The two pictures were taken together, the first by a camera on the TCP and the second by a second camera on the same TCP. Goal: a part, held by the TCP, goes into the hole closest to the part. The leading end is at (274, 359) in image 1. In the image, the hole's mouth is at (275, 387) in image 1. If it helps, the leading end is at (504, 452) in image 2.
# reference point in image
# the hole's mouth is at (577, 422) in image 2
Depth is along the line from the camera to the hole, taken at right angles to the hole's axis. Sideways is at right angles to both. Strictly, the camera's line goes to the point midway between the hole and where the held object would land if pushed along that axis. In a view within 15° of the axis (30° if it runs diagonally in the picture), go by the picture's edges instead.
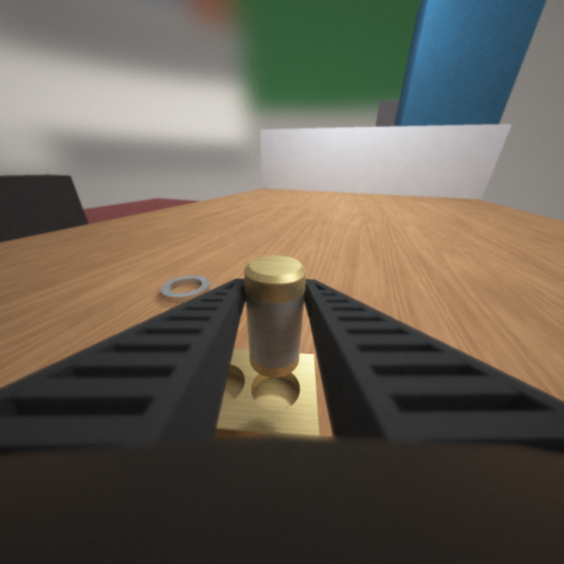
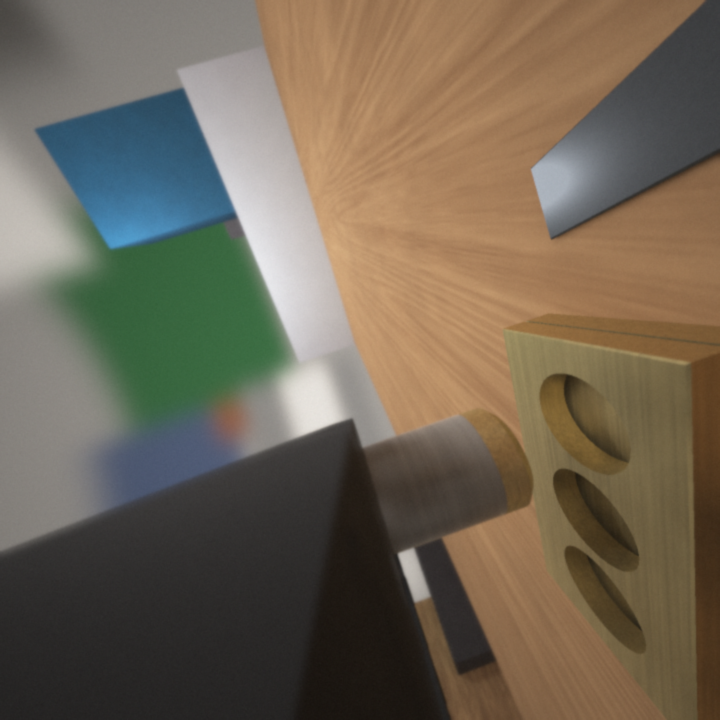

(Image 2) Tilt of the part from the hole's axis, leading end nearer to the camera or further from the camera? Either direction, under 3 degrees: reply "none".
none
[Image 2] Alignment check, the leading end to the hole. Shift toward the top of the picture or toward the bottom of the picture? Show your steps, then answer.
Leading end at (504, 452), hole at (577, 422)
Gap along the axis ≈ 19.3 mm
Pushed straight in, it lands at (579, 425)
Its miss has a component of 4.1 px toward the bottom of the picture
Scale that way ≈ 4.74 px/mm
Offset = 4.1 / 4.74 = 0.9 mm
So: Up
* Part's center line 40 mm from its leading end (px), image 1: (275, 283)
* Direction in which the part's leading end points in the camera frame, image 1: [-0.02, 0.89, 0.46]
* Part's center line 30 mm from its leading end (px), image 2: (384, 494)
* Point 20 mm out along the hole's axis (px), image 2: (500, 449)
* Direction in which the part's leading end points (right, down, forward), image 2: [0.95, -0.31, 0.04]
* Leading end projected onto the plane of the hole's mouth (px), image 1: (274, 387)
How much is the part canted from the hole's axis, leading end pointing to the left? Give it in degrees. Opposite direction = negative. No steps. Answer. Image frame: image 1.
0
